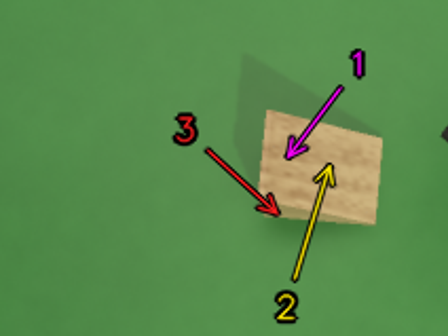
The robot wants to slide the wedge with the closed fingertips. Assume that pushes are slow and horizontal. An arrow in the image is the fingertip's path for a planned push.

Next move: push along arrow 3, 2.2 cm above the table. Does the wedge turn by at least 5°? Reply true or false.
true
